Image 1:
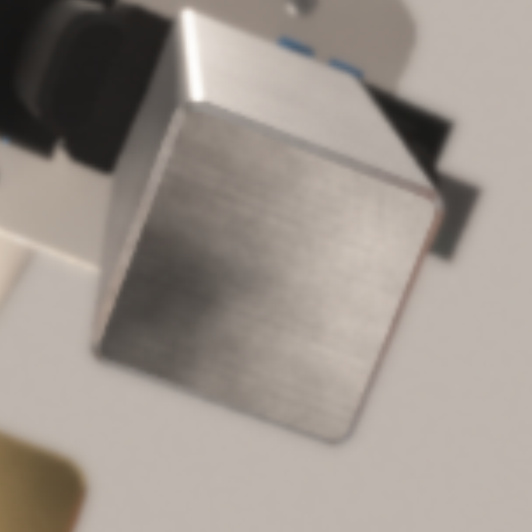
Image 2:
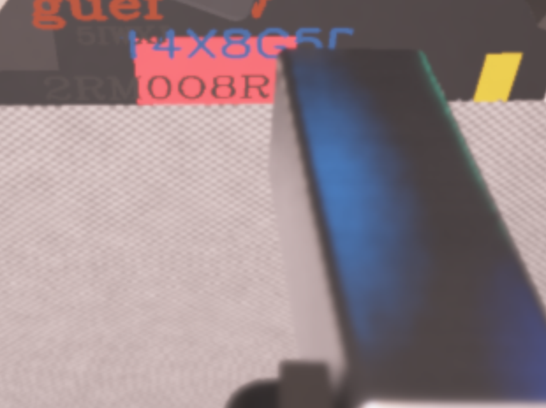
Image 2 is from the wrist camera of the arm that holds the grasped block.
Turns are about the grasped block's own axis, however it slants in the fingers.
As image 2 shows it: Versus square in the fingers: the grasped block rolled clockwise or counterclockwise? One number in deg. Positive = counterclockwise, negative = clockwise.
-3

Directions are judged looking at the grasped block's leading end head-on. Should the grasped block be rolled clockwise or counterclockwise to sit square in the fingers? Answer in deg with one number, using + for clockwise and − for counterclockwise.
3
